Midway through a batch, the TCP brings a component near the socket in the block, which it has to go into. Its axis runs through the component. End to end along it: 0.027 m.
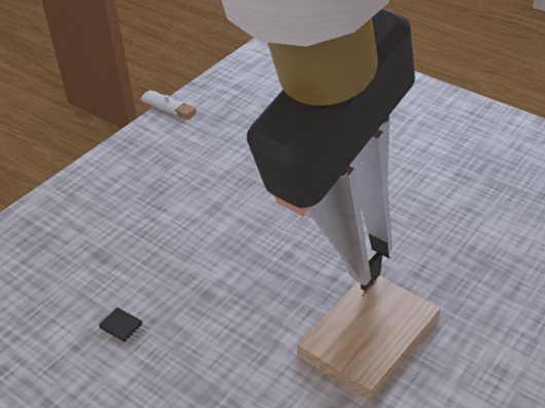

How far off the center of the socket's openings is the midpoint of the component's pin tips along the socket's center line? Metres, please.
0.0004 m

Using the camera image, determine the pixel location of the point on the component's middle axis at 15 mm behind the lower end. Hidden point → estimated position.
[371, 273]

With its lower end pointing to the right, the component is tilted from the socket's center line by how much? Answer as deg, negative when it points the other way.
-1

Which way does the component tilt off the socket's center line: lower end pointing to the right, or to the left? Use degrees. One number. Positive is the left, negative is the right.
1

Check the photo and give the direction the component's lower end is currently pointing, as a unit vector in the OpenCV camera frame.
[0.00, 0.68, 0.73]

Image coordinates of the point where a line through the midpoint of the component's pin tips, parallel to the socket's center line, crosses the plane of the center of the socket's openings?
[369, 289]

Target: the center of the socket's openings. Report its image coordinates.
[368, 289]

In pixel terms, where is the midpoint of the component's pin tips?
[369, 289]

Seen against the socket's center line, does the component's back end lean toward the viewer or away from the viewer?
Toward

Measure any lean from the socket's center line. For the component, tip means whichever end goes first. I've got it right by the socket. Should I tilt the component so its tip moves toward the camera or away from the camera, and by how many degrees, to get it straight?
Tip toward the camera, 3°

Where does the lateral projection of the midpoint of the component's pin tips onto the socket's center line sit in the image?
[368, 288]

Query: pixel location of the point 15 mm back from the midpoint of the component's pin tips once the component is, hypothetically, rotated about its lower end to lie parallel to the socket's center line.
[371, 272]
